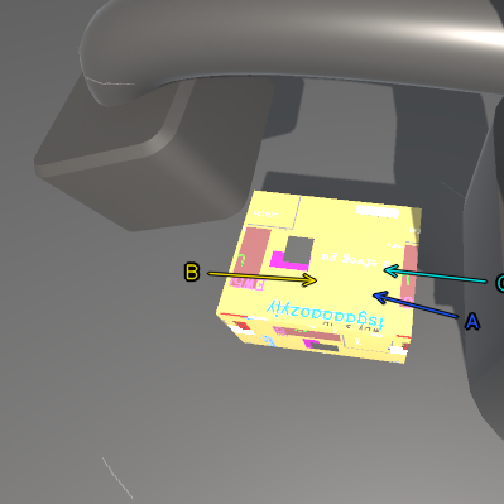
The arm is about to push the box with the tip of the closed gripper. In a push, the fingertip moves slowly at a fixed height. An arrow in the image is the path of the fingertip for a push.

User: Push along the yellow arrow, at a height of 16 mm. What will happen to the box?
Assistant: It slides along with almost no turn.
